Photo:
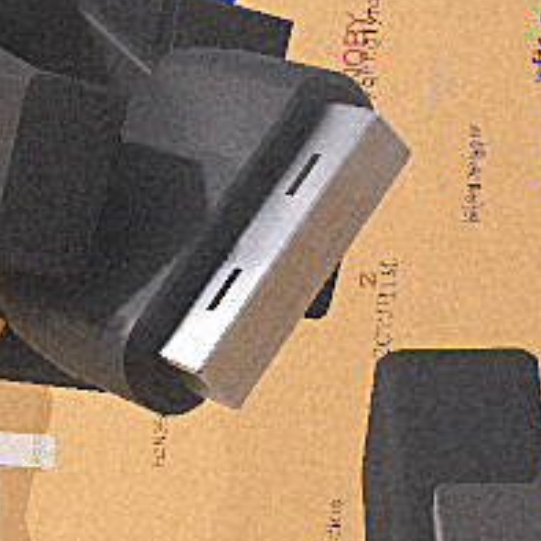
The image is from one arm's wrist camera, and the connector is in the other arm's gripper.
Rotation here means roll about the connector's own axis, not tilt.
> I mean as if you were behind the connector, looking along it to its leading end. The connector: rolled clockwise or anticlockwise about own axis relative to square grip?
anticlockwise

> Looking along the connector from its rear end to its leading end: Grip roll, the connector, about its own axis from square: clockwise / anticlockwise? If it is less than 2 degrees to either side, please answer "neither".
anticlockwise

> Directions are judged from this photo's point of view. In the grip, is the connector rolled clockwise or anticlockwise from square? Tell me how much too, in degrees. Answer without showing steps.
clockwise, 27 degrees
